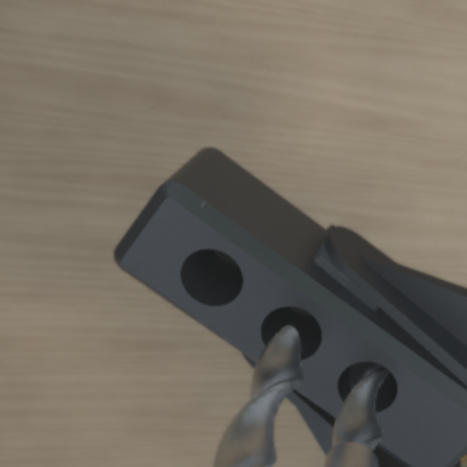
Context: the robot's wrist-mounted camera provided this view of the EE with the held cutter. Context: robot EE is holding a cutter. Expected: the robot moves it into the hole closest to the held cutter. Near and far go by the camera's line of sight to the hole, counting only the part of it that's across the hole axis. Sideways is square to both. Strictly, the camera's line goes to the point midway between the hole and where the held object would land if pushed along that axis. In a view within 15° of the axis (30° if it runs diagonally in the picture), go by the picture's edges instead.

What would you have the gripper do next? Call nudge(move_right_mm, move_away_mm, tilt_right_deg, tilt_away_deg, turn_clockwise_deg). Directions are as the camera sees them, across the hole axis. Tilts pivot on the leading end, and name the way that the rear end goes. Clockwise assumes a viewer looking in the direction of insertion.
nudge(-0.8, -0.2, 0, 0, 0)

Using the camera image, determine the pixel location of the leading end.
(290, 346)

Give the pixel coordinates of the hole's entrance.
(291, 334)

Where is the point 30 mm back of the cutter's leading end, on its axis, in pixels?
(250, 446)

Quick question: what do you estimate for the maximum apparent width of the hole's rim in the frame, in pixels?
62 px

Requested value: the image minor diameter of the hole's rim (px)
53 px

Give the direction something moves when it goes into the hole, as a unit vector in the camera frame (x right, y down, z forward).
[0.05, -0.35, 0.94]

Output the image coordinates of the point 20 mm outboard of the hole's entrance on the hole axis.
(267, 392)

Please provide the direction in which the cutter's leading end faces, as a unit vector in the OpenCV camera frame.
[0.05, -0.35, 0.94]

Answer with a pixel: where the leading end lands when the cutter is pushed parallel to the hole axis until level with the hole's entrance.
(294, 336)
